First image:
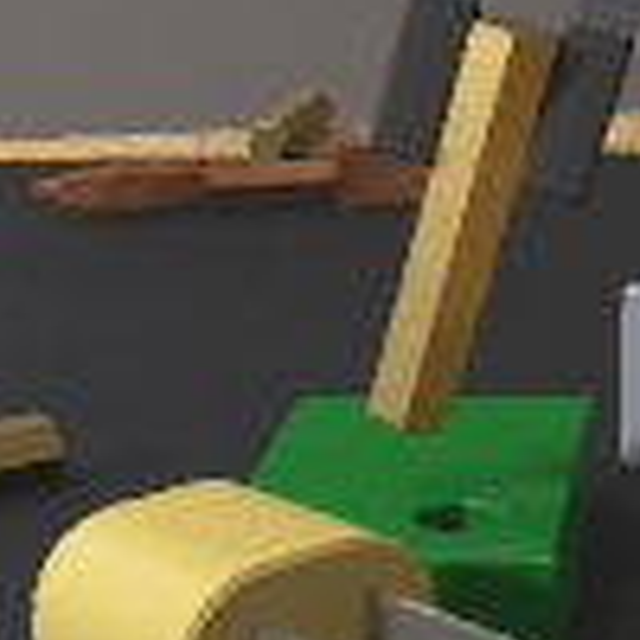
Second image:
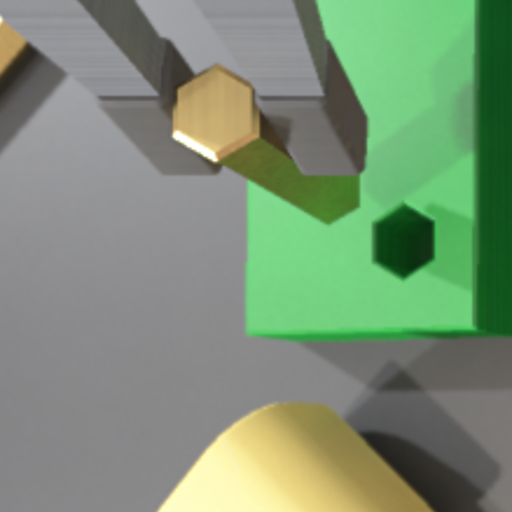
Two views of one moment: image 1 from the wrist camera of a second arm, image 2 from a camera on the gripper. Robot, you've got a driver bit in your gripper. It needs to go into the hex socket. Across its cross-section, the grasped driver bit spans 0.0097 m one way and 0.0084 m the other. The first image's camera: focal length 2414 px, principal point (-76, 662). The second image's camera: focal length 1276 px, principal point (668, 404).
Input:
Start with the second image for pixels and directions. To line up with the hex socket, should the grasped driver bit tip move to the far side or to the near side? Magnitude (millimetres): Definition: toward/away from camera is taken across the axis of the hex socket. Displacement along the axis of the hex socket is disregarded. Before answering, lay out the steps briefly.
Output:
The second image: leading end at (329, 189), hex socket at (403, 240)
The first image: leading end at (407, 419), hex socket at (459, 516)
Let g be the gap along the axis, d the offset away from the second image's camera, and s the offset downward in the second image
s ≈ -3.3 mm
In the second image it looks 10.9 mm out along the axis: 0.49 g + 0.87 d + 0.02 s = 10.9
In the first image it looks 10.5 mm out along the axis: 0.95 g + 0.14 d - 0.29 s = 10.5
Solving: g = 8.9 mm, d = 7.6 mm
Answer: near side, 7.6 mm
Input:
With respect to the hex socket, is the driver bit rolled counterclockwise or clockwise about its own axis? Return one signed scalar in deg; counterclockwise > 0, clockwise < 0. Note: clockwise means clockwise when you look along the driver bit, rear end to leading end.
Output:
0
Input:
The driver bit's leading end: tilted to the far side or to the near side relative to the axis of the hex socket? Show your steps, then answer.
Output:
If it were straight, the driver bit would be seen about 33° from end-on
It's seen about 18° from end-on
Its rear end leans 33 - 18 = 15° to the near side, so its leading end points to the far side
Answer: far side
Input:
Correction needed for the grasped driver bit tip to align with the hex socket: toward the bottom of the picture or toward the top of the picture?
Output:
down
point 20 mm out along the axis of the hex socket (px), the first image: (457, 331)
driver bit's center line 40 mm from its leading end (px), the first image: (511, 49)
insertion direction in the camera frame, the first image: [0.09, 0.93, 0.37]
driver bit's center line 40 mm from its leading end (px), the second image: (222, 116)
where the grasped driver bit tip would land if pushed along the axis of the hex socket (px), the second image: (364, 201)
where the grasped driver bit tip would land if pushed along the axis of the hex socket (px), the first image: (408, 498)
